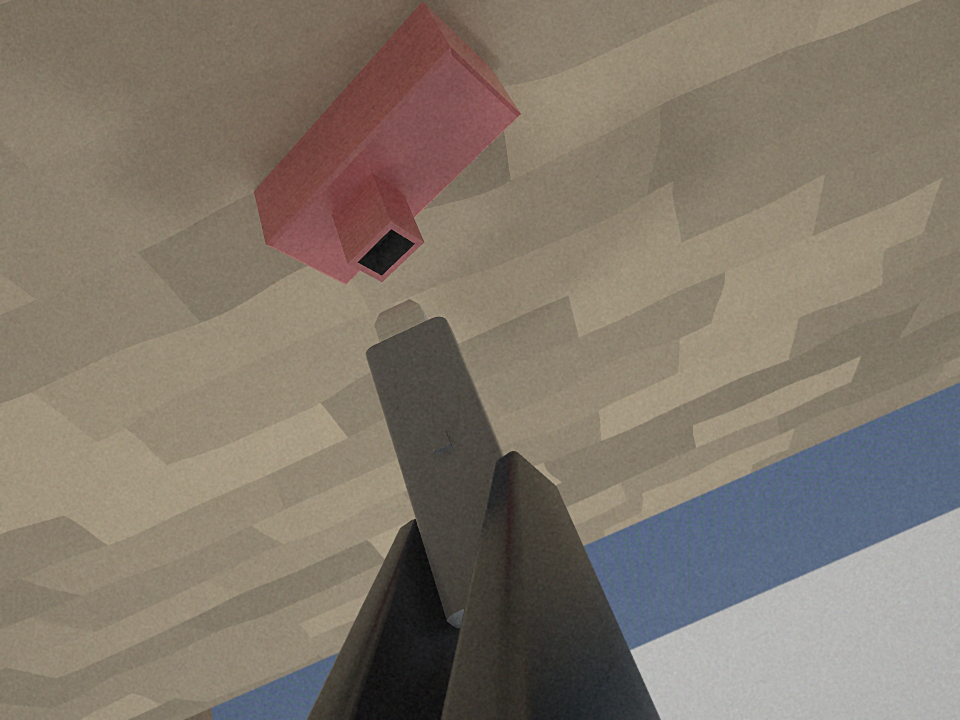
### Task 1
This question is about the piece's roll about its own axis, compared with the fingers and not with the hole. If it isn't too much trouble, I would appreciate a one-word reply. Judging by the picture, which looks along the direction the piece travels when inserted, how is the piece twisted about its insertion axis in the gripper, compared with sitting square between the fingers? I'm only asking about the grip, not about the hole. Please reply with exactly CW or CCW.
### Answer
CW
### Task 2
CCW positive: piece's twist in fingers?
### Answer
-23°
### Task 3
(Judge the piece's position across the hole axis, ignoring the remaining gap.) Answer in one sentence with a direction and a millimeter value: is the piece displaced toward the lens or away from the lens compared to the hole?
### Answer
It is displaced 3 mm toward the lens.
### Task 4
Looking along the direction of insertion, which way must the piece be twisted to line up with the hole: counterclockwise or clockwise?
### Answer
counterclockwise
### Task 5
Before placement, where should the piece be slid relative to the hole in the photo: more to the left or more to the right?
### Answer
It should be slid more to the right.
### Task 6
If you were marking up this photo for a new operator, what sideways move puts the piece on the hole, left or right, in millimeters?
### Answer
Right, 2 mm
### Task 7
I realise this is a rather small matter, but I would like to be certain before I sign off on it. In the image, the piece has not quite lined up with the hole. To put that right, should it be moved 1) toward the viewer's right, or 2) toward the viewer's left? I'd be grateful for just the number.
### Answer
1
